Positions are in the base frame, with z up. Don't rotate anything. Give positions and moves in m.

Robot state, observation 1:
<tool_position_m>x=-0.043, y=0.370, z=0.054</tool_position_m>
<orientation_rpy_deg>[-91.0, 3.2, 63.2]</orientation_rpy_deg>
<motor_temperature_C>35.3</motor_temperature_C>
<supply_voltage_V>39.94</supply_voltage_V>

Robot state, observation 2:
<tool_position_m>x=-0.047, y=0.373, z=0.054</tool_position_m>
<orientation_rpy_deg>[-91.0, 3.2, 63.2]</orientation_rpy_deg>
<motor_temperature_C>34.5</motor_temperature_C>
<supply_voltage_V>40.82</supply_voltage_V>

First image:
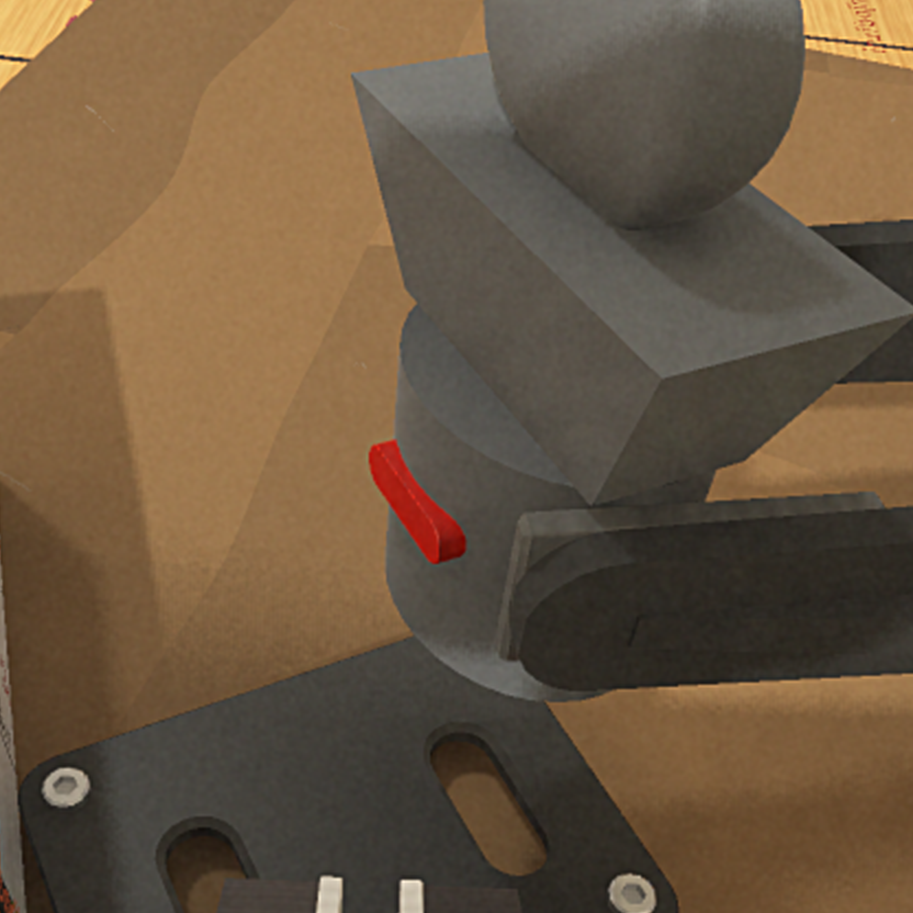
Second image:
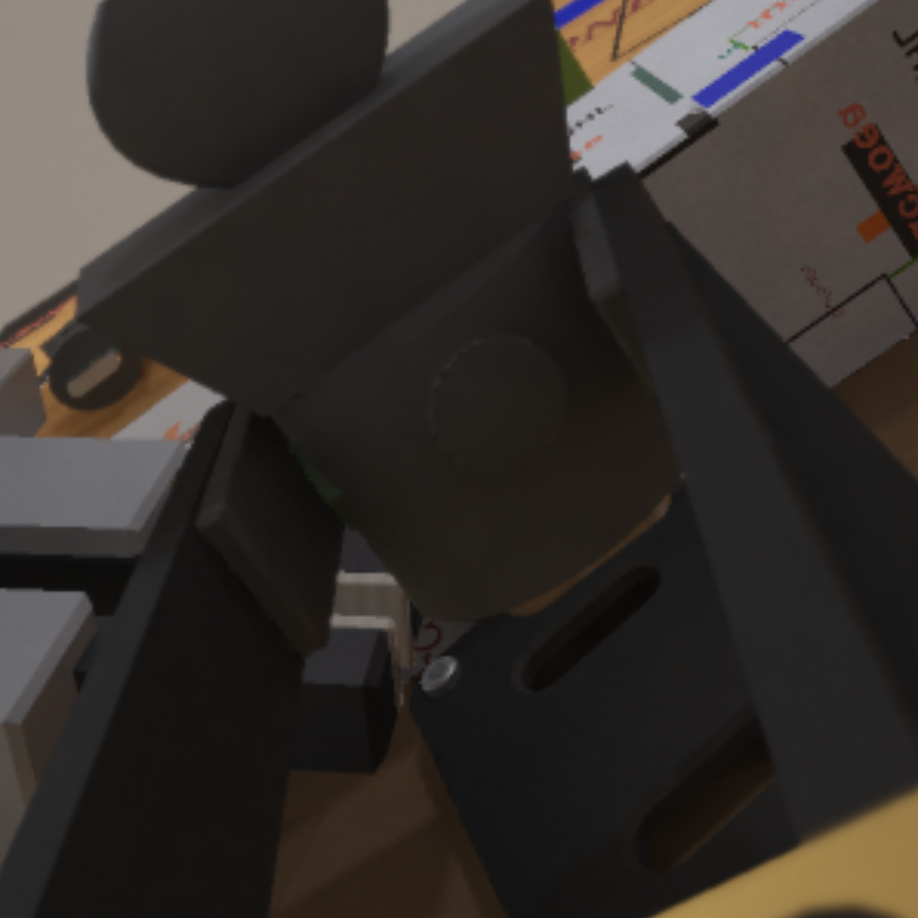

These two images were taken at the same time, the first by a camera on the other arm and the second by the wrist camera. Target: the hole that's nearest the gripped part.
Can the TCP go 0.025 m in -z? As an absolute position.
x=-0.047, y=0.373, z=0.029

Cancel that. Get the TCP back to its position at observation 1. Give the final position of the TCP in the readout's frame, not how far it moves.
x=-0.043, y=0.370, z=0.054

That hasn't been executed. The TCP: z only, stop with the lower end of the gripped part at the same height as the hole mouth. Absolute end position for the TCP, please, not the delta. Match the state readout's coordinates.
x=-0.047, y=0.373, z=0.028
